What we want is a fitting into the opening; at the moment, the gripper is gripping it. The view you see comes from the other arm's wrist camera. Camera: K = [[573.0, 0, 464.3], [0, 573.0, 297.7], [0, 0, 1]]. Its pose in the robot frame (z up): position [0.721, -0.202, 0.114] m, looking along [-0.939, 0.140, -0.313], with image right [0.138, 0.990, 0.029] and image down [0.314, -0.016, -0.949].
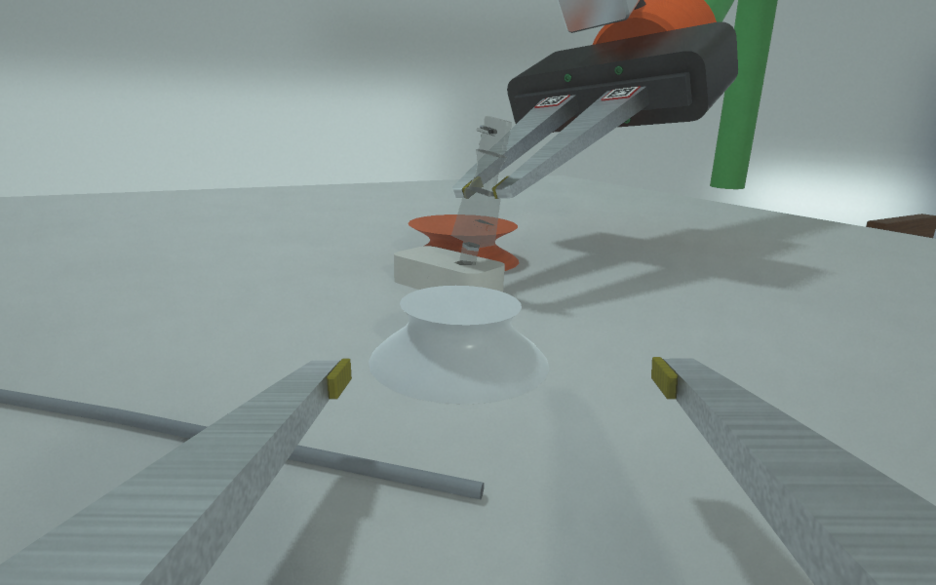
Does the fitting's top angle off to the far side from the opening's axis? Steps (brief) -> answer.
If it were straight, the fitting would be seen about 75° from end-on
It's seen about 71° from end-on
Its top leans 75 - 71 = 4° to the near side, so its tip points to the far side
So: No
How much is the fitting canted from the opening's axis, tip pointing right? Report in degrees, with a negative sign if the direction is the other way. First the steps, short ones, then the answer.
Tip at [468, 262]
50 mm back along its center line: [488, 165]
If it were straight, that would be at [471, 162]
The difference has a component of 17.2 px right
At about 2.08 px/mm, that's 17.2 / 2.08 = 8.3 mm
Its top leans asin(8.3 / 50) = 10° that way, so its tip points left
So: -10
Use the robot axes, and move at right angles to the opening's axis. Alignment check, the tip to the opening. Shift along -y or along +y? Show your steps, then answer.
Move right ≈ -2.2 mm, along [0.15, 0.99, 0.00]
Move to the far side ≈ 2.0 mm, along [-0.99, 0.15, 0.00]
y: -2.2 × 0.99 + 2.0 × 0.15 = -1.9 mm
So: -y
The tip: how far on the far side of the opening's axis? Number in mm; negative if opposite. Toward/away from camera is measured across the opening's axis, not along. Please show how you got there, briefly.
Tip at [468, 262], opening at [464, 262]
Gap along the axis ≈ 0.9 mm
Pushed straight in, it lands at [468, 264]
Its miss has a component of 1.0 px to the near side
Scale that way ≈ 0.5 px/mm
Offset = 1.0 / 0.5 = 2.0 mm
So: -2.0
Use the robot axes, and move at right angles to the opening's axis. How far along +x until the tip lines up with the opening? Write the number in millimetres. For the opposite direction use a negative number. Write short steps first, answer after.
Move right ≈ -2.2 mm, along [0.15, 0.99, 0.00]
Move to the far side ≈ 2.0 mm, along [-0.99, 0.15, 0.00]
x: -2.2 × 0.15 + 2.0 × -0.99 = -2.3 mm
So: -2.3
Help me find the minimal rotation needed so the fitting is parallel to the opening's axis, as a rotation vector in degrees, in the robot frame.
[9, -6, 0]
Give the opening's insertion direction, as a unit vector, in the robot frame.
[0.00, 0.00, -1.00]
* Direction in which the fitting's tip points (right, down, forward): [-0.19, 0.91, 0.38]
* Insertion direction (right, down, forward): [-0.03, 0.95, 0.31]
